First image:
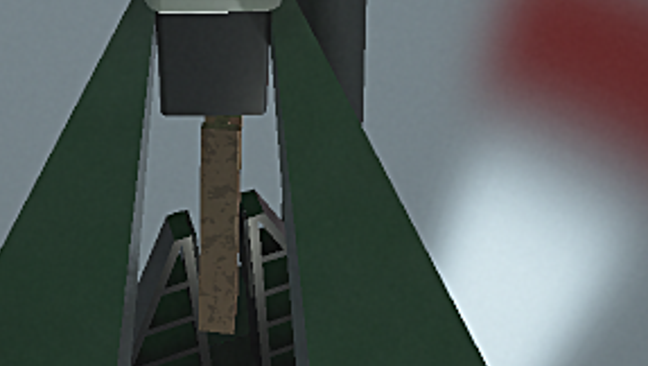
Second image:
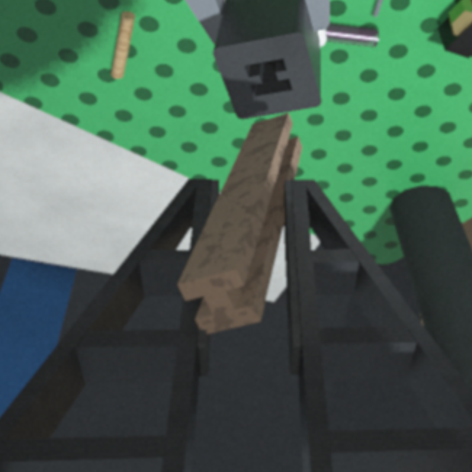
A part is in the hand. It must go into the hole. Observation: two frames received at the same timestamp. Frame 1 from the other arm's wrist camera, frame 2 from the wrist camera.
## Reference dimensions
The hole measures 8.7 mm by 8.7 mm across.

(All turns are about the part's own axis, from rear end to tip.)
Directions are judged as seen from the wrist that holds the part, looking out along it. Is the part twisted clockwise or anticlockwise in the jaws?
anticlockwise
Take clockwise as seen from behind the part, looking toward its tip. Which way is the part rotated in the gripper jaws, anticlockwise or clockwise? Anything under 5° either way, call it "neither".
anticlockwise
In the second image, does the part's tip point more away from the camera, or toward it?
away
